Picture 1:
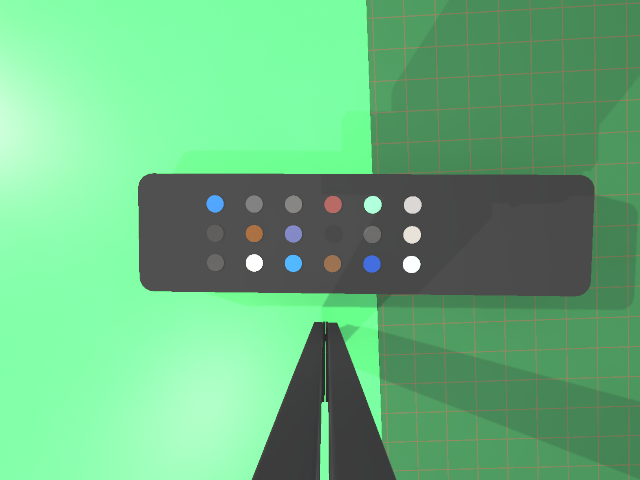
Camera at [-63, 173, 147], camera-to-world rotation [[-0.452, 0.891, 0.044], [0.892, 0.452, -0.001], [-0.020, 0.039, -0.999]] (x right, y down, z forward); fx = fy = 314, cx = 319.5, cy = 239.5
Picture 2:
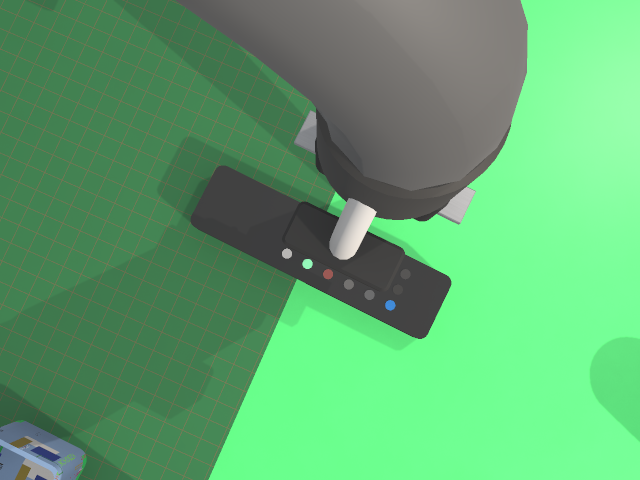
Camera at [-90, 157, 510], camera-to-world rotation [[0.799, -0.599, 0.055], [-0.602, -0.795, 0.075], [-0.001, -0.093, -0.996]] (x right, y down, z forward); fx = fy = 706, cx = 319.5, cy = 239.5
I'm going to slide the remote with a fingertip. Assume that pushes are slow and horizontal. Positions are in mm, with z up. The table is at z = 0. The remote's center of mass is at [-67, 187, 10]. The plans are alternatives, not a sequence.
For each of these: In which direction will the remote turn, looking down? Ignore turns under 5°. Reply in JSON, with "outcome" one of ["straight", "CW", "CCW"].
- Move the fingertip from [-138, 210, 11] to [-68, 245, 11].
{"outcome": "CW"}
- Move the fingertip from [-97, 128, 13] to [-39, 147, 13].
{"outcome": "CCW"}
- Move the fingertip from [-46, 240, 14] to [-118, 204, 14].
{"outcome": "CCW"}
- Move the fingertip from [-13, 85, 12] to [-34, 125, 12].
{"outcome": "straight"}
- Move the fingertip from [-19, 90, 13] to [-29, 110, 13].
{"outcome": "straight"}
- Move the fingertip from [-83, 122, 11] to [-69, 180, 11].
{"outcome": "CCW"}
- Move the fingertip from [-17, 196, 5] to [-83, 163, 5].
{"outcome": "CW"}
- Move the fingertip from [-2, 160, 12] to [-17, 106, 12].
{"outcome": "CW"}
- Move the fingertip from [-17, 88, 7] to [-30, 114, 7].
{"outcome": "straight"}
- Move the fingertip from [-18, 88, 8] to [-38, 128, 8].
{"outcome": "straight"}
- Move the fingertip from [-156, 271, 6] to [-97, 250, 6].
{"outcome": "CW"}
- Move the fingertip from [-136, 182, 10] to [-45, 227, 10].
{"outcome": "CW"}
